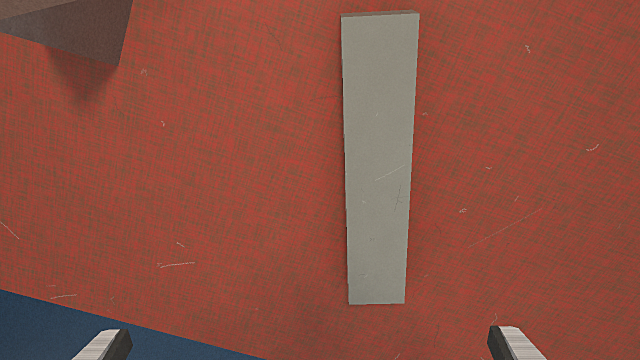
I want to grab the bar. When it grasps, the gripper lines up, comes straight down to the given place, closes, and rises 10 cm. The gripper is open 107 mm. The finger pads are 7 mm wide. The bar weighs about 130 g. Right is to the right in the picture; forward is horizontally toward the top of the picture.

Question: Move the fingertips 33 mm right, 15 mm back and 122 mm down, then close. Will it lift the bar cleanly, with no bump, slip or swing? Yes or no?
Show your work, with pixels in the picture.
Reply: Open fingertips: [283, 191] and [469, 187]
Their height above the table: 26 mm
Way in: clear.
Between the pads: nothing. They close 5 mm short of it.
Answer: No

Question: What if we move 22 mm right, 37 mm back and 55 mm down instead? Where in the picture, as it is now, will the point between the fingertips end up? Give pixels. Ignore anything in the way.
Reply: [361, 300]

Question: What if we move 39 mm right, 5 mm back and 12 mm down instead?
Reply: [428, 318]
